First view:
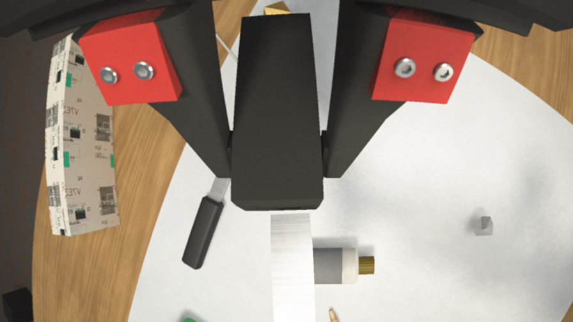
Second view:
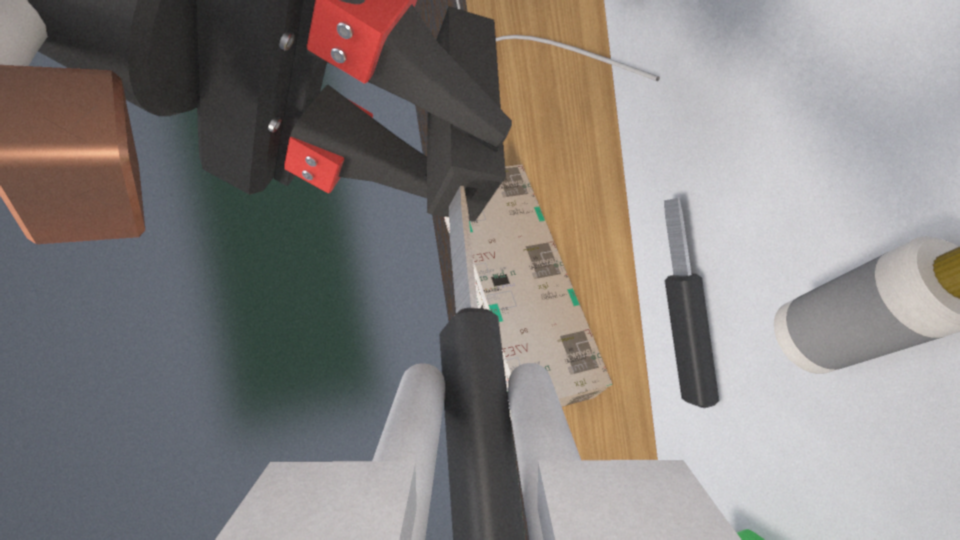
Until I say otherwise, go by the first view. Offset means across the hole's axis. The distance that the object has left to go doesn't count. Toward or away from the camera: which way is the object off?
Toward the camera
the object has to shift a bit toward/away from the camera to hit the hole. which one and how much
away, 4.1 mm
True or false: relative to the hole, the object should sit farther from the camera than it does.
True
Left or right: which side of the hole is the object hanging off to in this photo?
right
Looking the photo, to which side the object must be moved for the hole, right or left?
Left
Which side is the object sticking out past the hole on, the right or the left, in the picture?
right
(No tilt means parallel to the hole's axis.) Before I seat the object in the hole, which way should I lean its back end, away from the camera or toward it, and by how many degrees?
Toward the camera, by 3 degrees.
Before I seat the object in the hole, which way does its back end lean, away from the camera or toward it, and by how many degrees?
Away from the camera, by 3 degrees.
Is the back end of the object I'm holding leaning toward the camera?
No.
